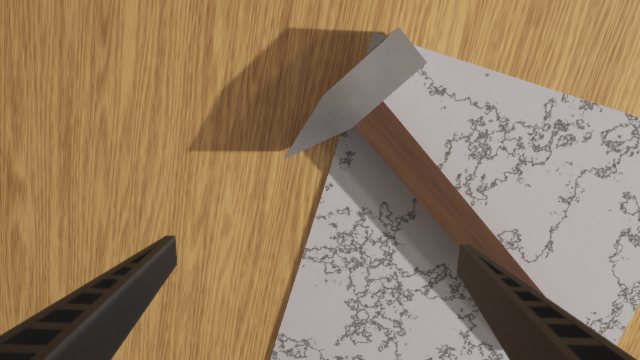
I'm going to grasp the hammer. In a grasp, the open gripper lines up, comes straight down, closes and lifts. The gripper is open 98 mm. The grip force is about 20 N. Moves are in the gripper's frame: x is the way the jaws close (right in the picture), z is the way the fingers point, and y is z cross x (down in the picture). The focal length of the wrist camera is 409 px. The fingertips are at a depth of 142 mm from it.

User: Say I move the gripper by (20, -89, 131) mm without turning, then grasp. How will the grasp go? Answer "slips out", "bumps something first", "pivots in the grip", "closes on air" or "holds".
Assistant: slips out
